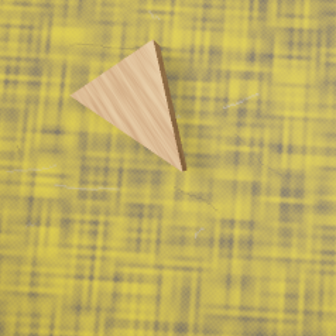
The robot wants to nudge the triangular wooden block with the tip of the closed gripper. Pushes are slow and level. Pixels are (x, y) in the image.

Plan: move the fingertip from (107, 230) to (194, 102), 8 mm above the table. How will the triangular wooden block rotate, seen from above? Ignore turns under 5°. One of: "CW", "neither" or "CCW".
CCW
